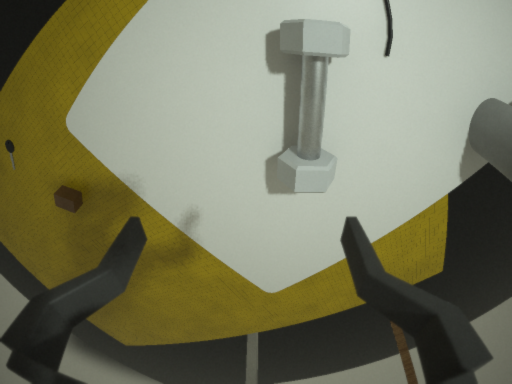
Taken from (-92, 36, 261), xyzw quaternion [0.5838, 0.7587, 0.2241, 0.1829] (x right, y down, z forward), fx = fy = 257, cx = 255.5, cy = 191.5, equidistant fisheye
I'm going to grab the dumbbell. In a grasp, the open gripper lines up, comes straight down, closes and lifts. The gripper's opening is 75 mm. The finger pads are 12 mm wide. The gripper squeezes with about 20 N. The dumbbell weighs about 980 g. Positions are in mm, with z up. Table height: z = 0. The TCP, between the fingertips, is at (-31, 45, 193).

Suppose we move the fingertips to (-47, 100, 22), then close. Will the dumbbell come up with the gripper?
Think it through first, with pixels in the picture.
Open fingertips: (273, 104) and (349, 107)
Their height above the table: 22 mm
Way in: clear.
The fingers overlap it by 17 mm from their tips.
Width at the pads: 23 mm
Once gripped, the pads press on it head-on.
Weight: about 980 g
Center of mass: (312, 107), 0 mm horizontally from the middle of where it's gripped
The pads can hold that.
Answer: Yes.

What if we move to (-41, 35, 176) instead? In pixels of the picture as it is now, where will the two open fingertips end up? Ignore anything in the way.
(135, 176) and (319, 174)

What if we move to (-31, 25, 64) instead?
(181, 115) and (274, 112)
